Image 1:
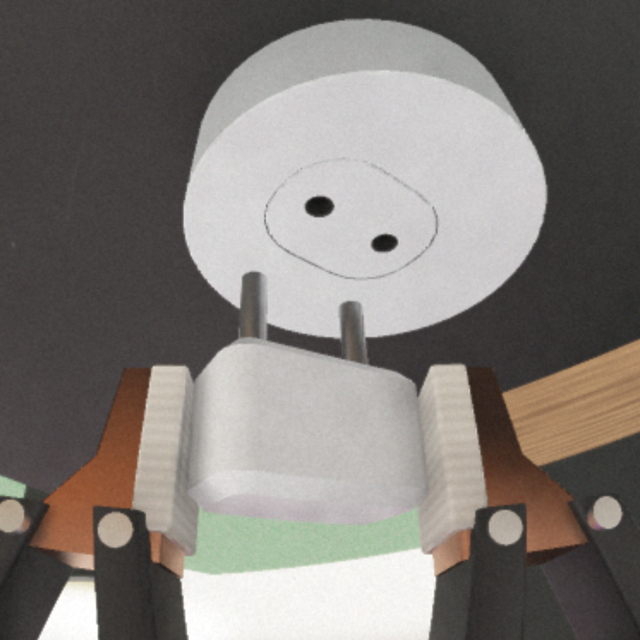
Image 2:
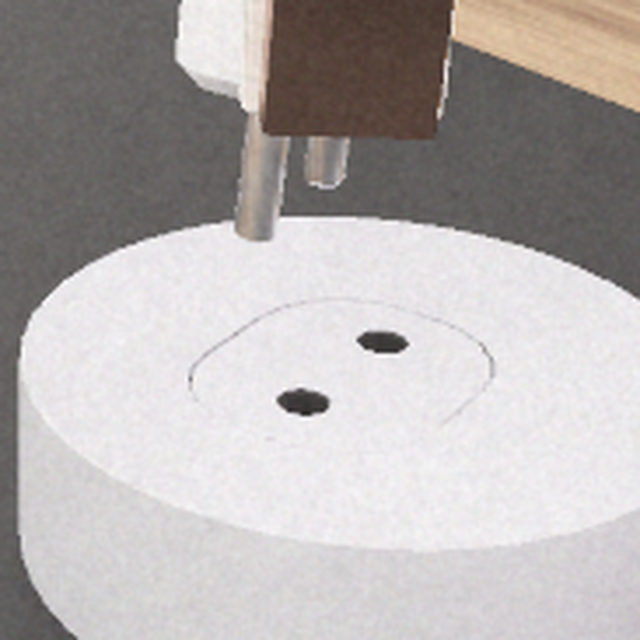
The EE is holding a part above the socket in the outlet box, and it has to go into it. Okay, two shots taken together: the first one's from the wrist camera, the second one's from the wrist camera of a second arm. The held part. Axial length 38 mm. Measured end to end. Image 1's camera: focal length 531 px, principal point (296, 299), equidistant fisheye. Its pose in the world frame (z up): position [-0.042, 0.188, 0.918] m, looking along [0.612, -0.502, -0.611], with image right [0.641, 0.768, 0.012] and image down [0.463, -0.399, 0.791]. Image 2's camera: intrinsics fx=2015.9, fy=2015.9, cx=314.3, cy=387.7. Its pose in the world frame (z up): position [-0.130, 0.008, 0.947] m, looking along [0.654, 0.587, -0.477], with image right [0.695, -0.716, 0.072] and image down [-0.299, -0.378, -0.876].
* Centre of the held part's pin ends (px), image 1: (304, 291)
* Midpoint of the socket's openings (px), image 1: (353, 225)
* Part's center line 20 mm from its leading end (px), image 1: (307, 397)
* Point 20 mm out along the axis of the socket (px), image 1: (361, 297)
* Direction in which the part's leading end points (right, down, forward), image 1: [-0.02, -0.83, 0.56]
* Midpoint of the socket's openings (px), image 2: (344, 371)
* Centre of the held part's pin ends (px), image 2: (290, 208)
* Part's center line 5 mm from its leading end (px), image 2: (296, 164)
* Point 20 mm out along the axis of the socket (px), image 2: (358, 216)
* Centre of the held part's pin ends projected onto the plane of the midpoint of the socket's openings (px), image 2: (275, 417)
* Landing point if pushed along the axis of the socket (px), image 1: (301, 194)
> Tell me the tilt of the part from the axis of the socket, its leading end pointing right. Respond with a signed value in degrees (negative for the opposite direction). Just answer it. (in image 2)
-3.3
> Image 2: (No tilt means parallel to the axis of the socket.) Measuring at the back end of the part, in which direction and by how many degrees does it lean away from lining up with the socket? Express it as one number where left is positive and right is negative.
-3.3°
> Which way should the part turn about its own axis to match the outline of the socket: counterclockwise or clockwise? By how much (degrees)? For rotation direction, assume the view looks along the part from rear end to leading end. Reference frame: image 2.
8.2 deg clockwise
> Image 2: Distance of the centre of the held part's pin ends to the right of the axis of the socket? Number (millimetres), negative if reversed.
-7.5
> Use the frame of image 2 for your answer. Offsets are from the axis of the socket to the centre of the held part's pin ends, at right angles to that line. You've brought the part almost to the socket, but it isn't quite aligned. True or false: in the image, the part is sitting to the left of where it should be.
True
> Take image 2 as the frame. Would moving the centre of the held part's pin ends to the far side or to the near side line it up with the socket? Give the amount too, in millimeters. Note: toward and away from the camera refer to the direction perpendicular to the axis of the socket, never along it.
12.6 mm to the far side
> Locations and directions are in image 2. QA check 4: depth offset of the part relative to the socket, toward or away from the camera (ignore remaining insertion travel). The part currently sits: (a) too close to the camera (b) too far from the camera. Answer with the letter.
a
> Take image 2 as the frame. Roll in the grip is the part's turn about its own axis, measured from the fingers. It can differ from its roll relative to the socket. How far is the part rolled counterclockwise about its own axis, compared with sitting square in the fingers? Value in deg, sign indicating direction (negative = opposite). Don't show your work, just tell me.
-28.6
